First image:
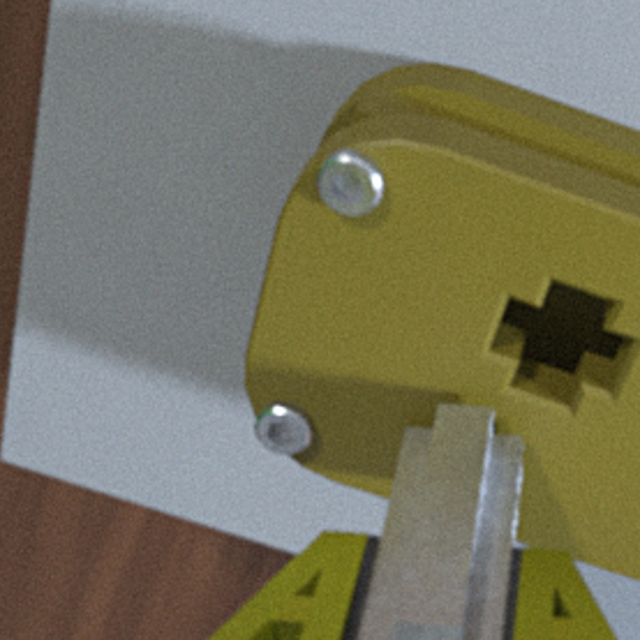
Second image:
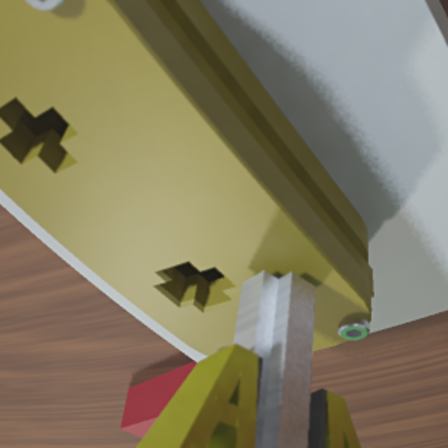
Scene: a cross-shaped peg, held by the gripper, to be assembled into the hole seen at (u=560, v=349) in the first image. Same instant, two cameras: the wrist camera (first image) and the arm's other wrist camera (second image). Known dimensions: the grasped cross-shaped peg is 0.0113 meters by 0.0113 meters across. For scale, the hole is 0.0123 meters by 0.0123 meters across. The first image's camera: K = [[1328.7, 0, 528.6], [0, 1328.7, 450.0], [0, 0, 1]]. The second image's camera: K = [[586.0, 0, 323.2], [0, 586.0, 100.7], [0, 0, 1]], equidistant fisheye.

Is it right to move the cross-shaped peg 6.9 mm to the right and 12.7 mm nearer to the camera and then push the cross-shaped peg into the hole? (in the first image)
No. Swing the cross-shaped peg's tail end 3° to the left, pivoting on its leading end. Roll it 15° clockwise, as seen from its tail end. Then make that move, and guide it straight in.
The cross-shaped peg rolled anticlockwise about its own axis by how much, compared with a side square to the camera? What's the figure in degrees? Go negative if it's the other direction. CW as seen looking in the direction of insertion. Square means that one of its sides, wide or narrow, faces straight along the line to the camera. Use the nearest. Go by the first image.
6
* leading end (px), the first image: (464, 453)
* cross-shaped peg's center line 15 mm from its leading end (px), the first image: (447, 554)
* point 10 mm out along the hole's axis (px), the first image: (550, 409)
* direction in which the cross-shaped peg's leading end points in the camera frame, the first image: [0.06, -0.59, 0.80]
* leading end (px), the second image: (279, 293)
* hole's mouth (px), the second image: (196, 288)
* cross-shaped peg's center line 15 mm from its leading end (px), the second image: (271, 372)
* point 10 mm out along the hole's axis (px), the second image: (187, 338)
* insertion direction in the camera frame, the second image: [0.01, -0.60, 0.80]
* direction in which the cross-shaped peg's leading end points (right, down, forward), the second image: [0.03, -0.57, 0.82]
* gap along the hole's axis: 1.7 mm
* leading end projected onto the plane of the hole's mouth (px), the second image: (279, 284)
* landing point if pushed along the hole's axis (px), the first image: (466, 442)
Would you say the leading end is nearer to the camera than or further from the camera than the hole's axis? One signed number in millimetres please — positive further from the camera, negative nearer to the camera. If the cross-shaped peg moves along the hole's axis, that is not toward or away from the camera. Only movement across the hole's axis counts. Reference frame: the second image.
-4.7
